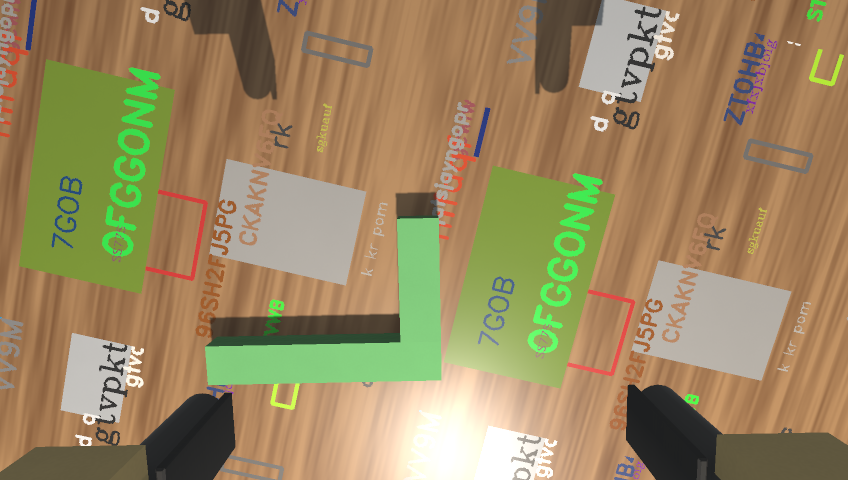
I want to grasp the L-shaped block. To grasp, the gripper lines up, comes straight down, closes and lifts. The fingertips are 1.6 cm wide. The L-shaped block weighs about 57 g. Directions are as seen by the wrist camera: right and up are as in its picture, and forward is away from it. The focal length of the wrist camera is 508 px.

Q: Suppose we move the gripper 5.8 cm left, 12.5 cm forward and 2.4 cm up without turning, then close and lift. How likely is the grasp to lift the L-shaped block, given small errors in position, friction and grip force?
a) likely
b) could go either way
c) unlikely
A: c

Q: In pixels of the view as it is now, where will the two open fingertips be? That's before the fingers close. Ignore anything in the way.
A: (212, 290) and (419, 286)

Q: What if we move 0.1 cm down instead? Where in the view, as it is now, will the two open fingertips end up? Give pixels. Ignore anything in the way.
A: (234, 424) and (626, 416)

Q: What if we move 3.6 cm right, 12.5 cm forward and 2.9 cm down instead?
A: (391, 390) and (599, 386)

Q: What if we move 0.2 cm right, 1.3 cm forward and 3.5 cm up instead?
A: (257, 288) and (616, 281)

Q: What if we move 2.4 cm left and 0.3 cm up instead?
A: (148, 409) and (539, 401)

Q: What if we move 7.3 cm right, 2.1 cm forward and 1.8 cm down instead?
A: (487, 451) and (829, 445)

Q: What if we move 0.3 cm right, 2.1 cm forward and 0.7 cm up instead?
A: (267, 373) and (608, 366)

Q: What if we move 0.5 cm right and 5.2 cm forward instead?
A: (299, 371) and (585, 365)
